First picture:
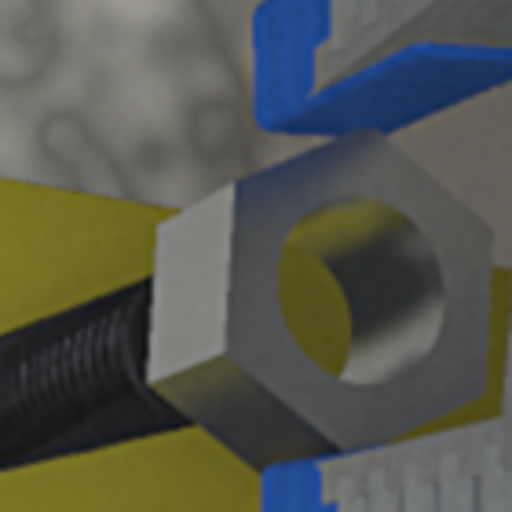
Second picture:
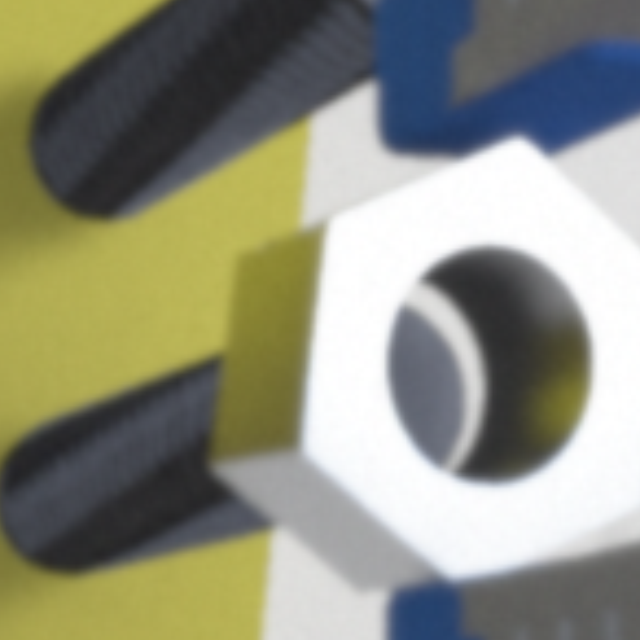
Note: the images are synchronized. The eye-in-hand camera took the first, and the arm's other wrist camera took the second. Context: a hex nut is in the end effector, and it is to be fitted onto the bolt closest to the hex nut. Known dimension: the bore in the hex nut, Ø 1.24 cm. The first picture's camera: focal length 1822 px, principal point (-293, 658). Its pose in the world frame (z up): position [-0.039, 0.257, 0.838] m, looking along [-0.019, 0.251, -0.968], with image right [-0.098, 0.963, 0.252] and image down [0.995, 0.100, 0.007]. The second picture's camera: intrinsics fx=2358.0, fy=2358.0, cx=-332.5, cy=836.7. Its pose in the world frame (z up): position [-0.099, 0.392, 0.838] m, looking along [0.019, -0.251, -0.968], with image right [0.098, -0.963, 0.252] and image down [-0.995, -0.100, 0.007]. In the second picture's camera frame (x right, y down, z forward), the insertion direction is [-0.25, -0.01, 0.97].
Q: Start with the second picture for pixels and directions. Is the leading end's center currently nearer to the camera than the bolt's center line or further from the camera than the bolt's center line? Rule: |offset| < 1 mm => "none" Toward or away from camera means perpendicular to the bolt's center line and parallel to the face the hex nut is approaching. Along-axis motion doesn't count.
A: Nearer

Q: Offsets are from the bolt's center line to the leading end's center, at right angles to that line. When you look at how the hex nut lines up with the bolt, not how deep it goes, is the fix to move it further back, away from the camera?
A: Yes

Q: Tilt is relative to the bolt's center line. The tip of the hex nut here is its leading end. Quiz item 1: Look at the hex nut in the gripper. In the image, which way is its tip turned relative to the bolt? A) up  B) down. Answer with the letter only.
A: A

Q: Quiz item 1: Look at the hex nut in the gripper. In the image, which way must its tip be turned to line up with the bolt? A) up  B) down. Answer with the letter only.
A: B

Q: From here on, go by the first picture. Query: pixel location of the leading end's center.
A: (274, 326)

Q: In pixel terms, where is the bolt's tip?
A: (197, 343)

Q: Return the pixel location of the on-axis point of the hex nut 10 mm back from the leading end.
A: (359, 290)

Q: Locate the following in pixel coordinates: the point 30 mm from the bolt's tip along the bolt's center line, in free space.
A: (470, 257)

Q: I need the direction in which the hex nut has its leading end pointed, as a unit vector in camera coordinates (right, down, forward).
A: [-0.25, 0.06, 0.97]

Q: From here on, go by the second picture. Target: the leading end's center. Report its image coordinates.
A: (380, 388)

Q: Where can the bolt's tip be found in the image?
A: (380, 397)

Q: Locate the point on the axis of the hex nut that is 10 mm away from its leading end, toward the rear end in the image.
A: (489, 365)

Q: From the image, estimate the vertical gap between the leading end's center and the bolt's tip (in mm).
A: 5 mm

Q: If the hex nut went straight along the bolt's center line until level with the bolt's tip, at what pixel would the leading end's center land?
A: (331, 404)

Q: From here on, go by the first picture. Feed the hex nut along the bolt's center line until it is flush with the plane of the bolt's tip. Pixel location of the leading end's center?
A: (236, 337)

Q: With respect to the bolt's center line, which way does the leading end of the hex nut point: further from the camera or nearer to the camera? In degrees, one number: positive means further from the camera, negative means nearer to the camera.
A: -1
